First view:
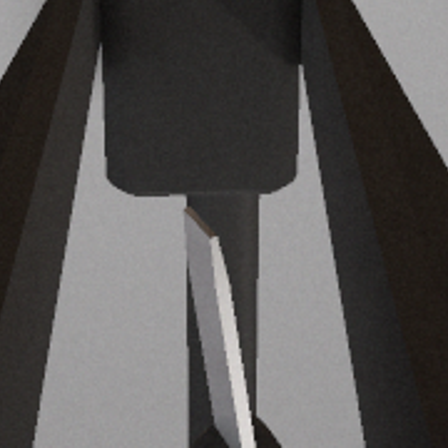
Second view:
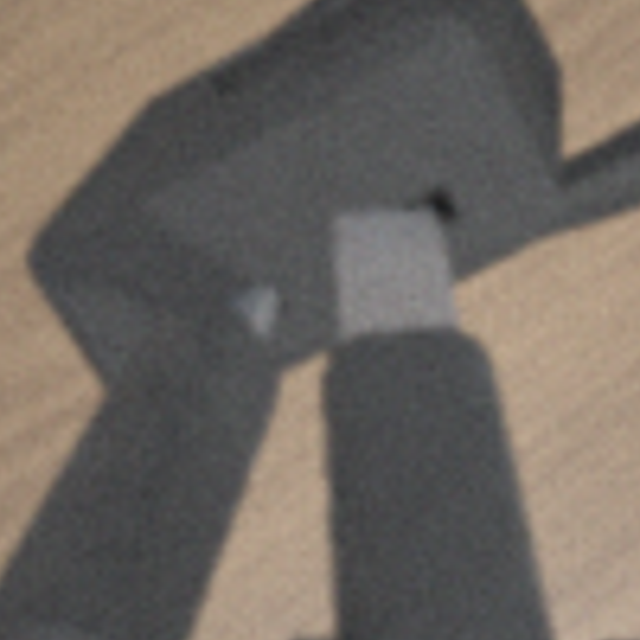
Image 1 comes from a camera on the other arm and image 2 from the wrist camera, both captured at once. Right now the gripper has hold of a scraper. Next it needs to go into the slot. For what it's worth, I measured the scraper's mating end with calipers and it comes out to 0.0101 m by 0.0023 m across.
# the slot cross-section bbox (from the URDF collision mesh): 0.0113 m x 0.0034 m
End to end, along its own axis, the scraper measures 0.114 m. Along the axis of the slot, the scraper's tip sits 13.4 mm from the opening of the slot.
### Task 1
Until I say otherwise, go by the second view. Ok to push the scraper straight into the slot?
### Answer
No. Swing the scraper's tail end 9 degrees left and 3 degrees closer to the camera, pivoting on its tip. Roll it 26 degrees counterclockwise, as seen from its tail end. Shift the scraper 2.1 mm right and 4.4 mm farther from the camera. Then push it straight in.
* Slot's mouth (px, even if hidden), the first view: [229, 137]
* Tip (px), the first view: [199, 222]
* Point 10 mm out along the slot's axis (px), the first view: [229, 195]
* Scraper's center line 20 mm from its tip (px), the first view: [218, 336]
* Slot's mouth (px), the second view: [403, 227]
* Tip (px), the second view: [384, 217]
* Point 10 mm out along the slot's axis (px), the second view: [396, 255]
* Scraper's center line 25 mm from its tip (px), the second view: [398, 319]
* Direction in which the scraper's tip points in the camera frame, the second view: [-0.10, -0.51, 0.85]
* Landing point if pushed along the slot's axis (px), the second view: [395, 182]
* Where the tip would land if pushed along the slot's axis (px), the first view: [199, 144]
